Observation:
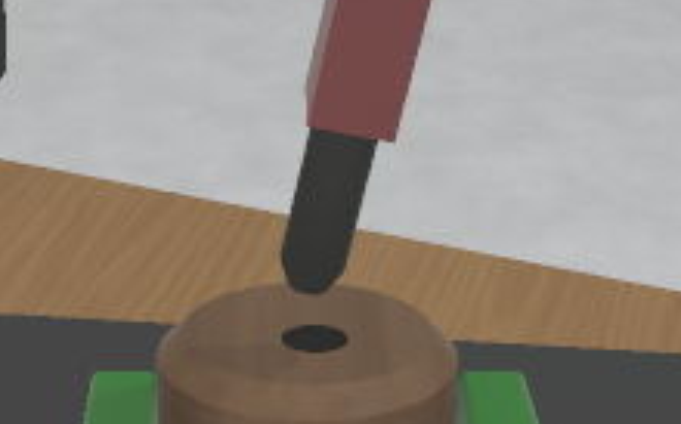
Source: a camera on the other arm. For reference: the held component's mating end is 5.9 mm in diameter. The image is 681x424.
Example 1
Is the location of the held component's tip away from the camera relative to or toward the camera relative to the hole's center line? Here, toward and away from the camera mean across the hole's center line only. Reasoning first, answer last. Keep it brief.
Tip at (306, 285), hole at (314, 338)
Gap along the axis ≈ 6.6 mm
Pushed straight in, it lands at (306, 353)
Its miss has a component of 14.6 px toward the camera
Scale that way ≈ 4.55 px/mm
Offset = 14.6 / 4.55 = 3.2 mm
Answer: Toward

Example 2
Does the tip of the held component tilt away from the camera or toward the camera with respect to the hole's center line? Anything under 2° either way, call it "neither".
Away

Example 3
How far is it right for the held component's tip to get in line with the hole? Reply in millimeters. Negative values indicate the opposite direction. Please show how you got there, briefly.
Tip at (306, 285), hole at (314, 338)
Gap along the axis ≈ 6.6 mm
Pushed straight in, it lands at (306, 353)
Its miss has a component of 8.6 px left
Scale that way ≈ 11.03 px/mm
Offset = 8.6 / 11.03 = 0.8 mm
Answer: +0.8

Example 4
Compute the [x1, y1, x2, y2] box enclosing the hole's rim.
[281, 325, 348, 352]

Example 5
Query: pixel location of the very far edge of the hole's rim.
(315, 324)

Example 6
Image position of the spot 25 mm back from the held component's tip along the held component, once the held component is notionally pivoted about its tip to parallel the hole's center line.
(310, 11)

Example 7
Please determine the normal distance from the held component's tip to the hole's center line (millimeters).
3.3 mm
